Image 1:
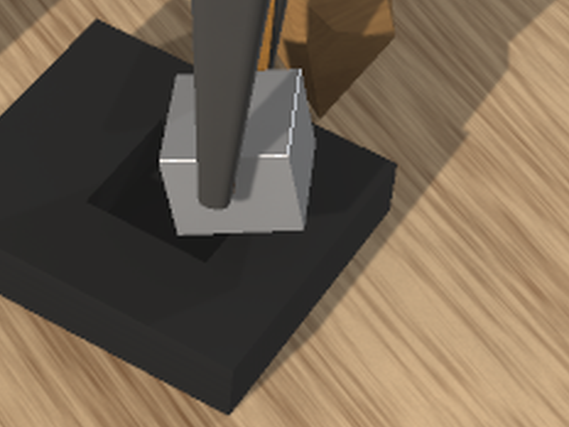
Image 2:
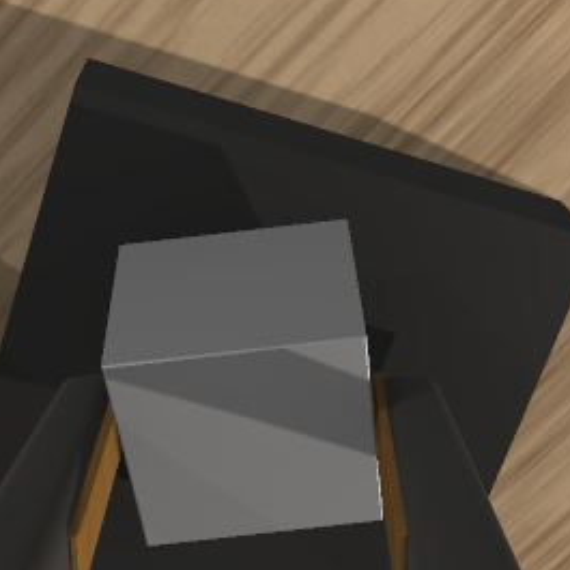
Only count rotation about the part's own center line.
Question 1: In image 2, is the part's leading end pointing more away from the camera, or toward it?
away
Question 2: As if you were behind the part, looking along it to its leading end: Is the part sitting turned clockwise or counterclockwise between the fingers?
counterclockwise
